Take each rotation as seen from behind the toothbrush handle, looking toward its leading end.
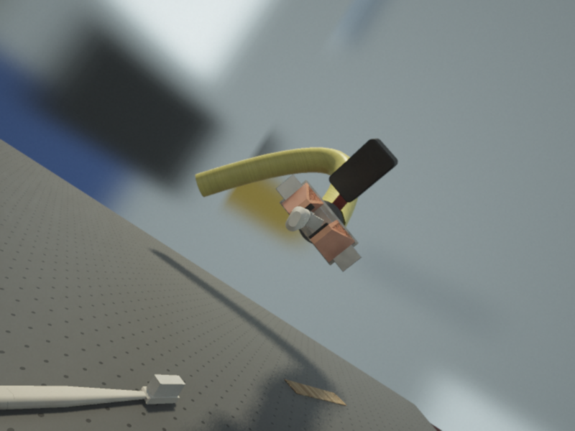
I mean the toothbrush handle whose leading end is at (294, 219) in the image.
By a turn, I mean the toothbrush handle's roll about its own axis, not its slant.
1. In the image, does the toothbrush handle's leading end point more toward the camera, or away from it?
toward

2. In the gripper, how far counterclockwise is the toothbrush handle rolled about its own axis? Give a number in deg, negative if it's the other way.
-21
